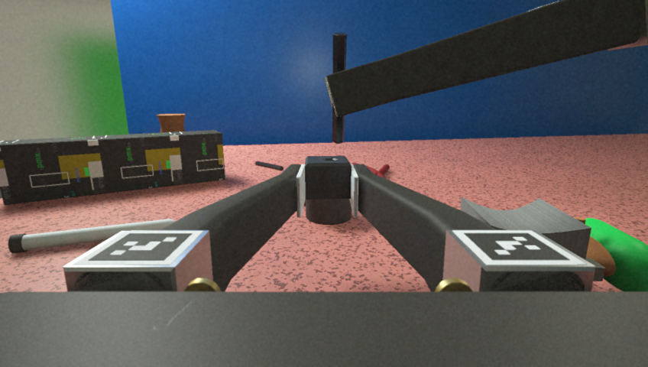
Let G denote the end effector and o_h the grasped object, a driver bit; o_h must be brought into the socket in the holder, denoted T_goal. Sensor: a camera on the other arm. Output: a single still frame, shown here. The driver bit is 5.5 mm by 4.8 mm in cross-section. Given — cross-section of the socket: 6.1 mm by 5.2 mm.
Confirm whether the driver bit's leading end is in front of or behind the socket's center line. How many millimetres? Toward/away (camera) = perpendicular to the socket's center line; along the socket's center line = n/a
Can't tell exactly from this view: somewhere between 2.0 mm in front and 10.0 mm behind. I'd look again from closer, or from another side.
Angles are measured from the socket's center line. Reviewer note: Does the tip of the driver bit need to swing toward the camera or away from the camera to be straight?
The tip needs to swing 19° toward the camera.
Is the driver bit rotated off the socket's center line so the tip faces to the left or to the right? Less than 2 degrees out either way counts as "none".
none
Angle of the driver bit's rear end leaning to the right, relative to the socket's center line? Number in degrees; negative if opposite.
0
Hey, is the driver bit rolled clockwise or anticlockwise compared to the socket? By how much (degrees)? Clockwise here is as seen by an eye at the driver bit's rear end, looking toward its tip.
Hard to tell from this view: probably between 7 degrees clockwise and 32 degrees anticlockwise. A closer look or another angle would help.
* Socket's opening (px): (329, 159)
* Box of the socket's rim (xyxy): [323, 158, 335, 160]
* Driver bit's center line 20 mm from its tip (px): (338, 98)
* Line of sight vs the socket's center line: 80 degrees
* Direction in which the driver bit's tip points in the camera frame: [0.01, 0.83, 0.55]
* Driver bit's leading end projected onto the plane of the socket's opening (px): (337, 159)
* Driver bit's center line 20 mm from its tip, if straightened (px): (338, 96)
